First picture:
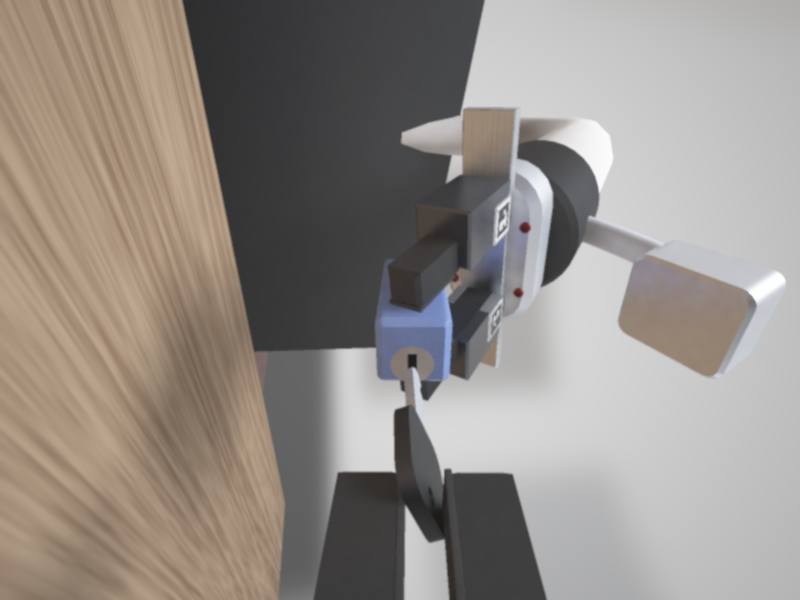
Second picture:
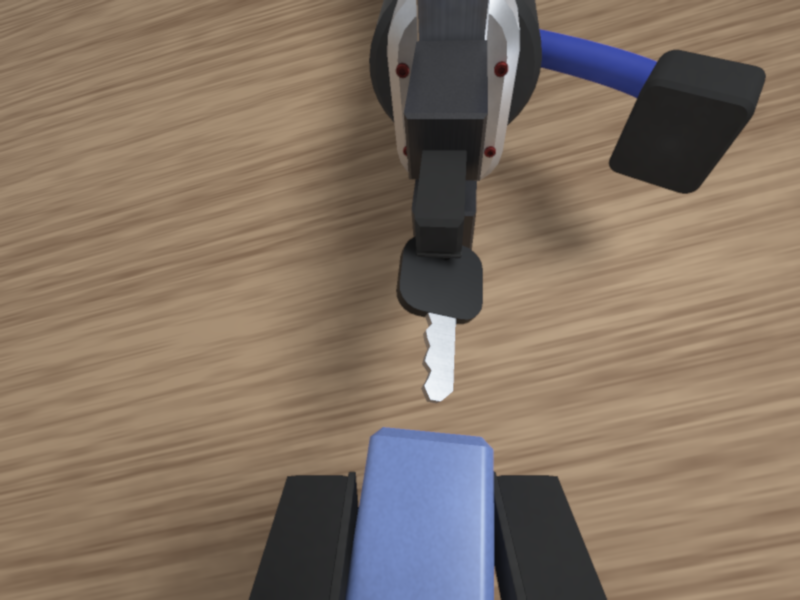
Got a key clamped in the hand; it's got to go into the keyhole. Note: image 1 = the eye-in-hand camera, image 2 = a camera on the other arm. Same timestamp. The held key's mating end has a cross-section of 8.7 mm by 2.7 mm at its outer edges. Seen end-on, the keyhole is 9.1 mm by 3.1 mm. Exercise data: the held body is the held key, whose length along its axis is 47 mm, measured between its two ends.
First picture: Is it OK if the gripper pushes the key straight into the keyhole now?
Not yet. Swing the key's rear end 2.7° left, pivoting on its tip. Roll it 20.7° clockwise, as seen from its rear end. Shift the key 4.0 mm farther from the camera. Then guide it straight in.
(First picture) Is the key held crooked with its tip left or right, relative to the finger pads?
Left
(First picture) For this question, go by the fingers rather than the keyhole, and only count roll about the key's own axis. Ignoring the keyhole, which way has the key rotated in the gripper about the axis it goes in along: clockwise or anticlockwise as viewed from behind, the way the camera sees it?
anticlockwise
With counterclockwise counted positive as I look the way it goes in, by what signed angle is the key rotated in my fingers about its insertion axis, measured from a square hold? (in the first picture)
20.7°
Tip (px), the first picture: (412, 373)
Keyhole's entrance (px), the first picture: (412, 364)
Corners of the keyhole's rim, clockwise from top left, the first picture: (407, 353), (417, 353), (416, 375), (407, 375)
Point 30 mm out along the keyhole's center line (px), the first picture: (412, 432)
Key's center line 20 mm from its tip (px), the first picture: (416, 421)
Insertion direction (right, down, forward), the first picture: [0.01, -0.45, 0.89]
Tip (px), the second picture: (433, 401)
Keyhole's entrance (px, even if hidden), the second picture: (413, 440)
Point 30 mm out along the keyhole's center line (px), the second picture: (424, 326)
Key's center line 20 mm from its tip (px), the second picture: (438, 326)
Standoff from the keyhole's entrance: 9.7 mm
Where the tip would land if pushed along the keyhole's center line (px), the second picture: (430, 442)
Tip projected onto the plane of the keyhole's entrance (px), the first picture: (412, 355)
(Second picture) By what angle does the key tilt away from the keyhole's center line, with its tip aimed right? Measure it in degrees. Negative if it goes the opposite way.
1.0
